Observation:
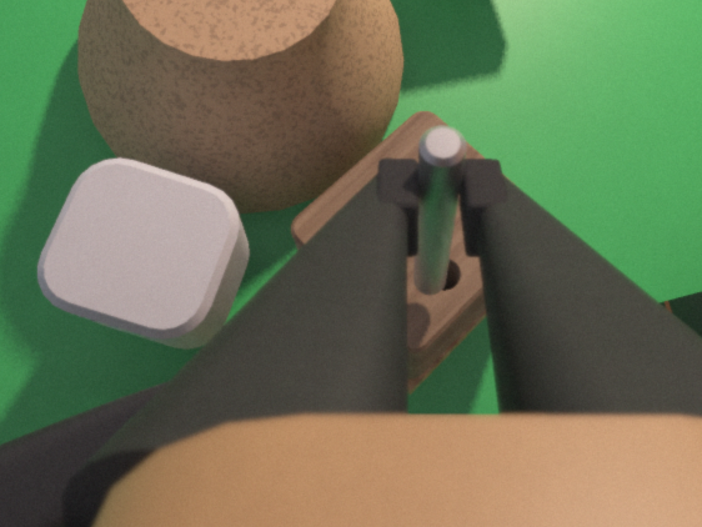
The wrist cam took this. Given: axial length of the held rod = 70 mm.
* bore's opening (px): x=444, y=274
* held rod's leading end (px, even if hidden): x=429, y=281
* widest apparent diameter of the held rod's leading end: 23 px
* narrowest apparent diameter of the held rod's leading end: 22 px
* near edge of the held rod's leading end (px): x=427, y=291
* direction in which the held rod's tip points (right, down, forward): [-0.01, 0.47, 0.89]
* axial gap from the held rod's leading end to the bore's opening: 7 mm
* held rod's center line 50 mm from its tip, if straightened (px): x=441, y=209
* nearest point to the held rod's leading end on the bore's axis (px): x=445, y=267
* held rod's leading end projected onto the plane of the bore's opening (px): x=428, y=288
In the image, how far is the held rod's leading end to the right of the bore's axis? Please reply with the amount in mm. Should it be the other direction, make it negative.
-3
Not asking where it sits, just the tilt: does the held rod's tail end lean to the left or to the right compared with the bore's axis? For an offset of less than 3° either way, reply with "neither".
neither
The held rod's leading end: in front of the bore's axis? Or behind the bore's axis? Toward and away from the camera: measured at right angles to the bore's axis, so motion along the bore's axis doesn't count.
in front
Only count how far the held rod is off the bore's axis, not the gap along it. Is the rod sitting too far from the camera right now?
No
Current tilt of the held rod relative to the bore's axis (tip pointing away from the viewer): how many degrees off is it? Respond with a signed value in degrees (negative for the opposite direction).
-3
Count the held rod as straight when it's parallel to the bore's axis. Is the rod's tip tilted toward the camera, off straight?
Yes.
